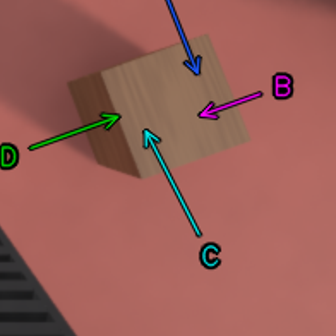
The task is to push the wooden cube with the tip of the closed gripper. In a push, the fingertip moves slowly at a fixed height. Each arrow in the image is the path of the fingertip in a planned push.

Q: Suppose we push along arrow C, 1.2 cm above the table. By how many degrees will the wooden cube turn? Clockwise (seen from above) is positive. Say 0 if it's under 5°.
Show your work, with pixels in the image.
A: The push goes from [199, 234] to [146, 131].
In the image, it goes mostly up.
The center of mass is at [145, 107]. Projected to the push's height, it's at [133, 107].
The push's line passes through the center of mass.
Pushing up, through the center of mass, slides it with almost no turn.
Answer: 0
